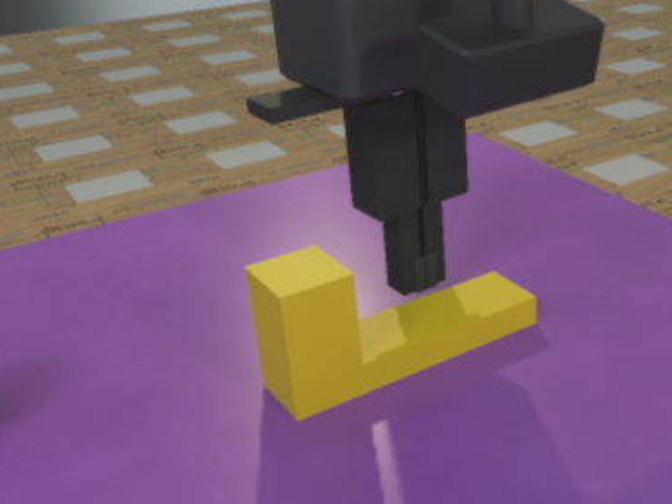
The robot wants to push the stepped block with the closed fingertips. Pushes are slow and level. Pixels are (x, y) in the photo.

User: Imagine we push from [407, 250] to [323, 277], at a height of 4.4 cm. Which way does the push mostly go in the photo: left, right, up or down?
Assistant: left

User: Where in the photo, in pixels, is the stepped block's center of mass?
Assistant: [364, 329]

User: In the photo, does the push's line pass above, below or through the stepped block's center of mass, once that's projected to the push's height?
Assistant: Through it

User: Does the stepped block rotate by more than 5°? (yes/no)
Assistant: no
